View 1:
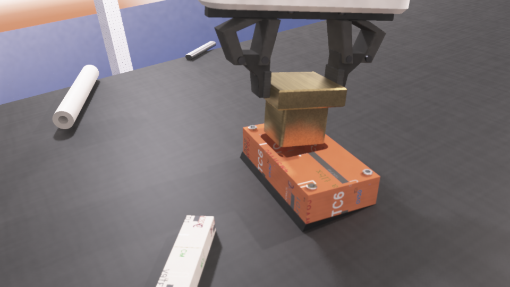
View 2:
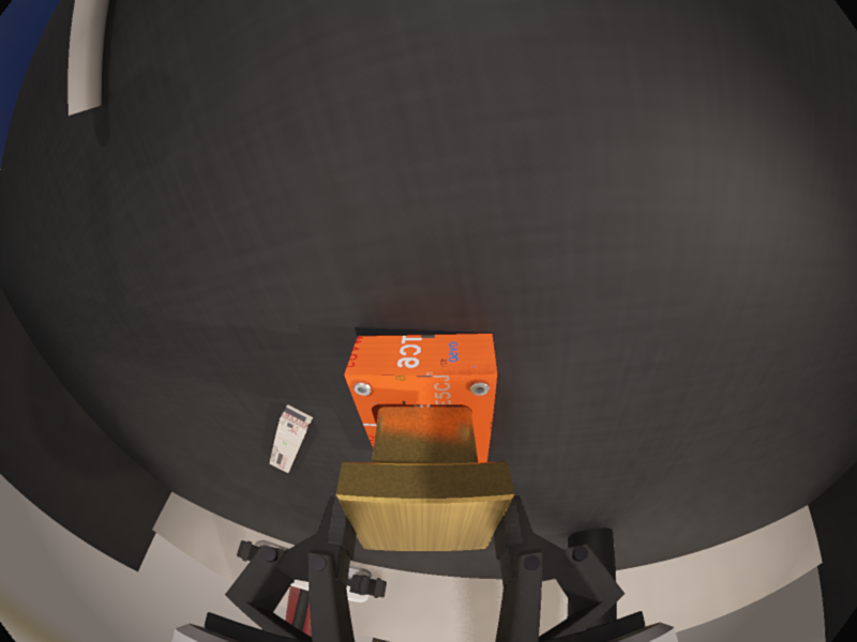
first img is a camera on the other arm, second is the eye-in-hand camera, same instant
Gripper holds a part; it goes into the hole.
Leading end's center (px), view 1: (293,136)
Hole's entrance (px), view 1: (293,141)
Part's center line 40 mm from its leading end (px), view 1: (298,80)
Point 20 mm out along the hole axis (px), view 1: (295,115)
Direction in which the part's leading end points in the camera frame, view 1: [-0.06, 0.92, 0.38]
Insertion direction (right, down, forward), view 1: [-0.01, 0.88, 0.47]
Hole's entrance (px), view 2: (424,432)
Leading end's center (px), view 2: (424,435)
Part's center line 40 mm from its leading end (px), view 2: (425,531)
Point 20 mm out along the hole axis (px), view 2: (420,477)
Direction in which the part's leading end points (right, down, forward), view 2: [0.00, -0.53, 0.85]
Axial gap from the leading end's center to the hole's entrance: 2.7 mm
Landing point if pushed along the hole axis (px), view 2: (425,430)
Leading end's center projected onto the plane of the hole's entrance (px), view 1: (293,139)
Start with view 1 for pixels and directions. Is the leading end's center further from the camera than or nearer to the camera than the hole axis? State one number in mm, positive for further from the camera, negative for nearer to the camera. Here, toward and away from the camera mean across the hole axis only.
+2.0
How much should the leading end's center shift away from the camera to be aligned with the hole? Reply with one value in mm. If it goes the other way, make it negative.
-2.0
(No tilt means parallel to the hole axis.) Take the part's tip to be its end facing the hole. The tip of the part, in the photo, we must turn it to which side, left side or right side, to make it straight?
right
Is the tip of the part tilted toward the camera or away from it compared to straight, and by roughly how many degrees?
Toward the camera, 6°
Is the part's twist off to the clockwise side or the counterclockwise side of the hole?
clockwise
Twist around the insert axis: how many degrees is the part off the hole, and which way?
5°, clockwise
